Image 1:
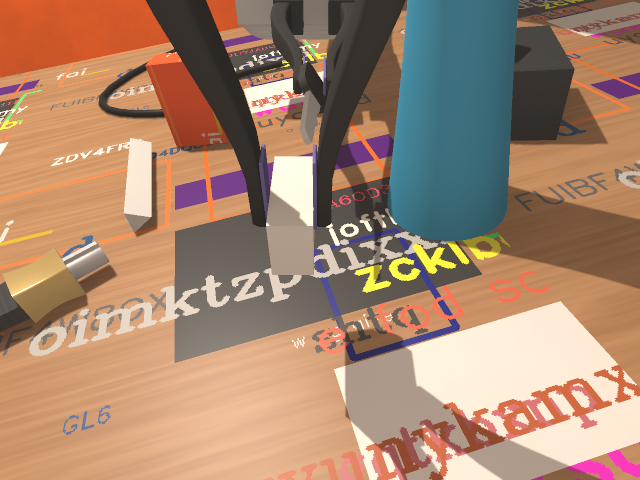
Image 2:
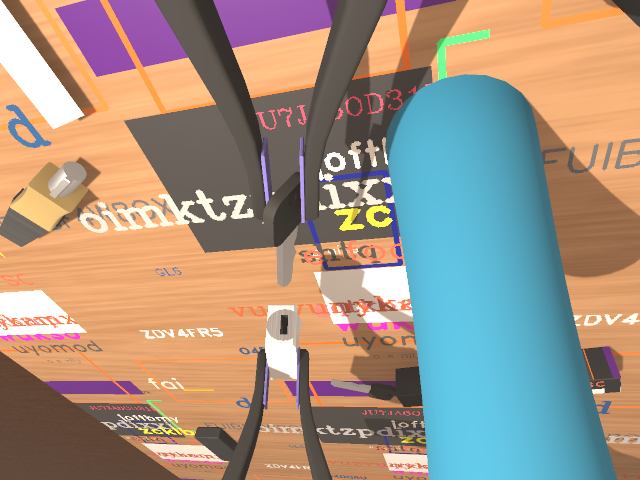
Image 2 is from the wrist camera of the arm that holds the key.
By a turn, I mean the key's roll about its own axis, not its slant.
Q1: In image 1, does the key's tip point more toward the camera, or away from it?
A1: Toward
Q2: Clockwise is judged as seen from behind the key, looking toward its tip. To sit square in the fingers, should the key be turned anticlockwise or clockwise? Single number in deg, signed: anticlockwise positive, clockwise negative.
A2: 32
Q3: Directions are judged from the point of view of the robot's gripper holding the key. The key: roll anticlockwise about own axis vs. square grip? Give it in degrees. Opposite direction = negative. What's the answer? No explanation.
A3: -32
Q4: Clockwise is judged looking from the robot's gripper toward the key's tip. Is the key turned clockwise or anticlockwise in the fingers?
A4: Clockwise
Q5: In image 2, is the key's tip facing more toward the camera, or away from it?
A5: Away
